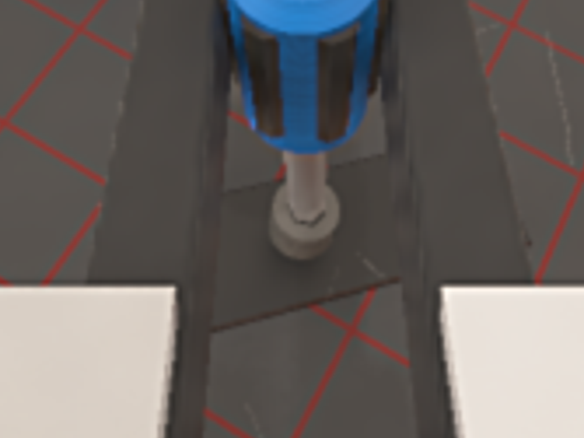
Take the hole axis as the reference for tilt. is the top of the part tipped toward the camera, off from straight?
yes
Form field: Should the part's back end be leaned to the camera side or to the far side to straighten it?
The back end should be leaned 10° to the far side.
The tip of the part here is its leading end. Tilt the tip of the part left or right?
Left
